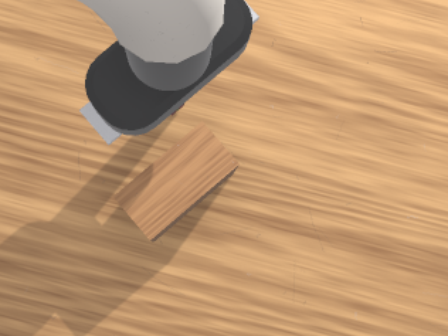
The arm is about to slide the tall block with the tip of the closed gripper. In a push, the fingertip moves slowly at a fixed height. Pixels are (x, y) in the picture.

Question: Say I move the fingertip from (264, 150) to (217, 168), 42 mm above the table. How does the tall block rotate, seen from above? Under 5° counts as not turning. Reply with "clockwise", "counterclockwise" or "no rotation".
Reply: no rotation
